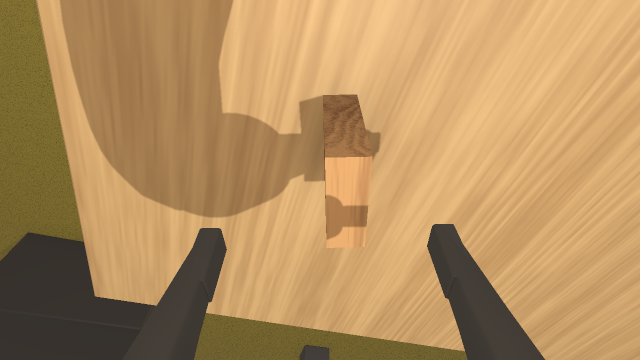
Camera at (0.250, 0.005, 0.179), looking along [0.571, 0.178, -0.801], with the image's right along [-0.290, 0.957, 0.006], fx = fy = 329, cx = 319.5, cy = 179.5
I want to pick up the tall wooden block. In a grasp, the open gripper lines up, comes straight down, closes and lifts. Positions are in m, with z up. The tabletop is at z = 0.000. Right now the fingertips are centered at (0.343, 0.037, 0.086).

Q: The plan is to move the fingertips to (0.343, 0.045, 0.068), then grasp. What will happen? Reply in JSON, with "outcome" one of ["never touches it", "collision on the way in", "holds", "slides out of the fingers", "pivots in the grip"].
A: {"outcome": "never touches it"}

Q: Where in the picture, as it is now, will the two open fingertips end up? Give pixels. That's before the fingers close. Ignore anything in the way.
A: (252, 212) and (434, 209)

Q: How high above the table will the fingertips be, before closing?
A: 0.068 m

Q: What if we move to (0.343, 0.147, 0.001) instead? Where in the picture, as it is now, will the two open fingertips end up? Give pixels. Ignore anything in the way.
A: (417, 176) and (540, 174)

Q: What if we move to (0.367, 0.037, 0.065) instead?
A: (228, 238) and (394, 235)

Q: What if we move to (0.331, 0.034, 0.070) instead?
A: (229, 190) and (426, 186)
